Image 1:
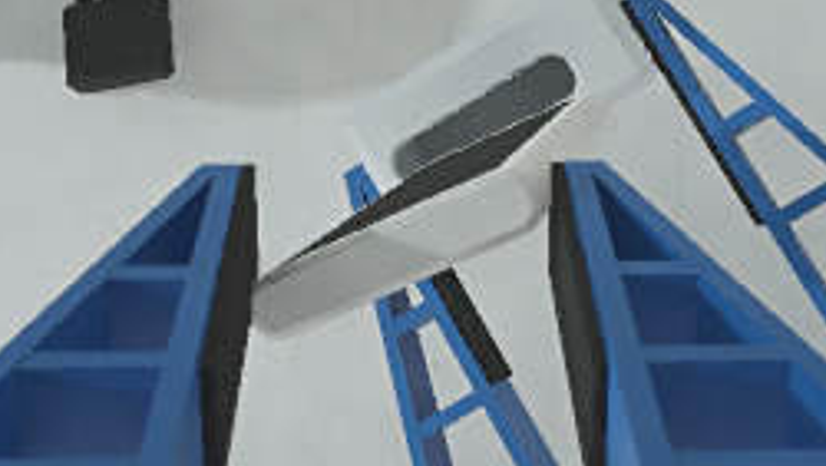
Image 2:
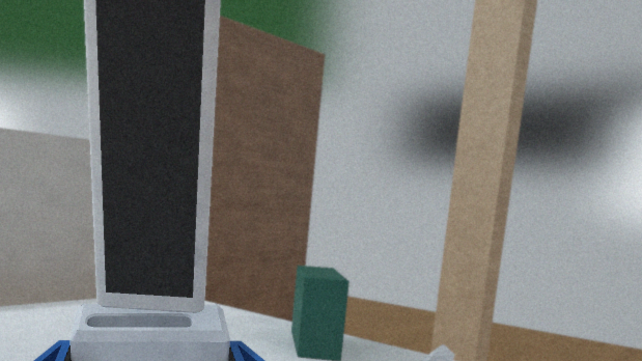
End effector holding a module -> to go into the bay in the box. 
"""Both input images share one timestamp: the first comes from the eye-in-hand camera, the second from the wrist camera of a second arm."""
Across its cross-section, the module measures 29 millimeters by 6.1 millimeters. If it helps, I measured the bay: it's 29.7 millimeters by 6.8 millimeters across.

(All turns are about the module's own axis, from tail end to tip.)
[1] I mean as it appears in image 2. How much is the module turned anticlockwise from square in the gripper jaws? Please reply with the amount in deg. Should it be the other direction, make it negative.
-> 25
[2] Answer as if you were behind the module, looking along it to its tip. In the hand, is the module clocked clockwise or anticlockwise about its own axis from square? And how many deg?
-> 25° anticlockwise
